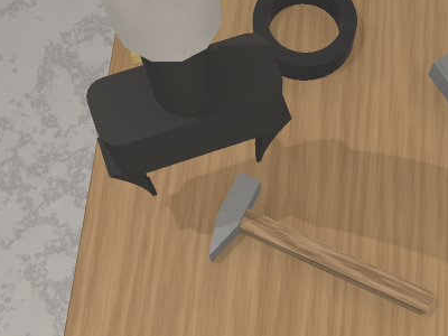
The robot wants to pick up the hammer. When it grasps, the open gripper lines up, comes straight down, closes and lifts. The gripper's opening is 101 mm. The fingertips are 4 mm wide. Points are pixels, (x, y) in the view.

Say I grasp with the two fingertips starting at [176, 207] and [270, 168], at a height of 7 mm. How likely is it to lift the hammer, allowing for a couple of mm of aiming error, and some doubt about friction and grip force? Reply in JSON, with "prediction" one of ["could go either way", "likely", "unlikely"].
{"prediction": "unlikely"}
